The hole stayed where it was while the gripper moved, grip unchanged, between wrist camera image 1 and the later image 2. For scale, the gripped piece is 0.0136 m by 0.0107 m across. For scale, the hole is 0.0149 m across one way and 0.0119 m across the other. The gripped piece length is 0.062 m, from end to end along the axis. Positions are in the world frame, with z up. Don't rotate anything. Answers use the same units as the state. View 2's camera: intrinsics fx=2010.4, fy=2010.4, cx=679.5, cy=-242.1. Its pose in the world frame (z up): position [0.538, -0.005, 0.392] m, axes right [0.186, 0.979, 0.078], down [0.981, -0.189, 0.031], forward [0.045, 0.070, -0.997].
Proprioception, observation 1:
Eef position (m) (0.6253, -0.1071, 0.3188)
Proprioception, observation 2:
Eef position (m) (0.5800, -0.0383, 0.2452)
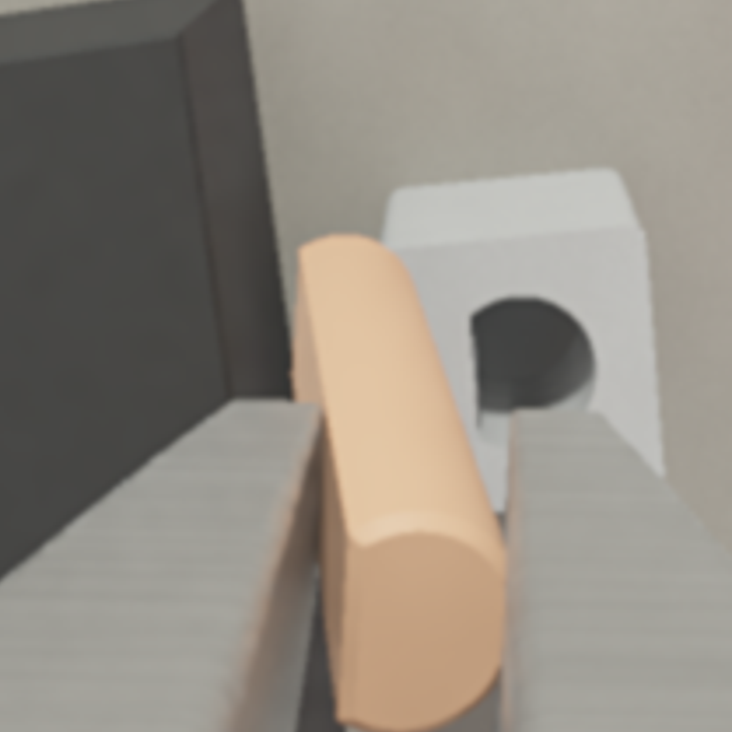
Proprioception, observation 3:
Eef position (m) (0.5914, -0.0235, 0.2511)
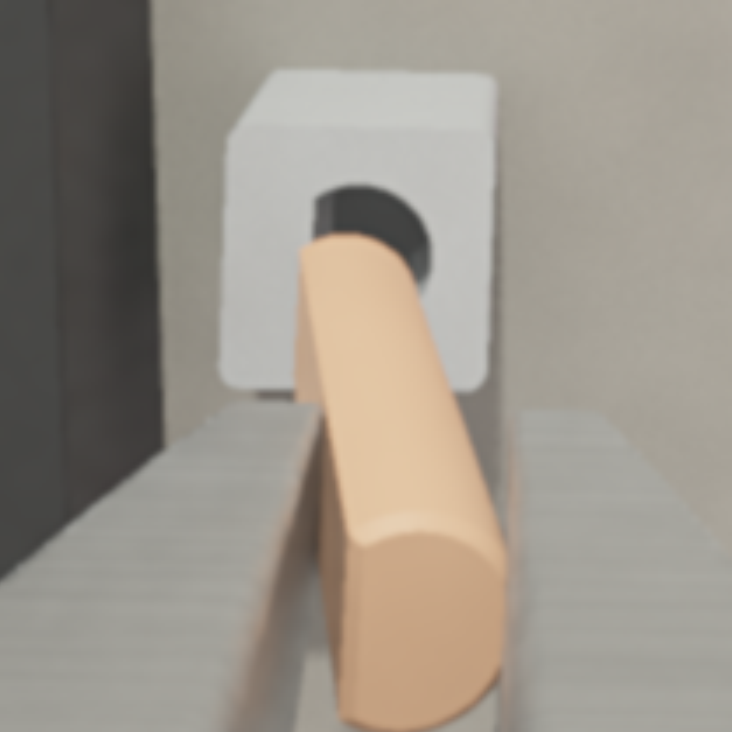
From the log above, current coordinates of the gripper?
(0.5914, -0.0235, 0.2511)

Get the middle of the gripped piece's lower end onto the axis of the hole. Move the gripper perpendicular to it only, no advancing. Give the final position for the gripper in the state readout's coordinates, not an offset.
(0.5921, -0.0236, 0.2511)

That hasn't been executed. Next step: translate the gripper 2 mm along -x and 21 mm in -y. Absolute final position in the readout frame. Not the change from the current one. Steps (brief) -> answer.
Now at (0.5914, -0.0235, 0.2511)
Move by (-0.0020, -0.0210, 0.0000)
x: 0.5914 - 0.0020 = 0.5894
y: -0.0235 - 0.0210 = -0.0445
z: 0.2511 + 0.0000 = 0.2511
=> (0.5894, -0.0445, 0.2511)

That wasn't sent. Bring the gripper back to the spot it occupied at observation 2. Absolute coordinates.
(0.5800, -0.0383, 0.2452)
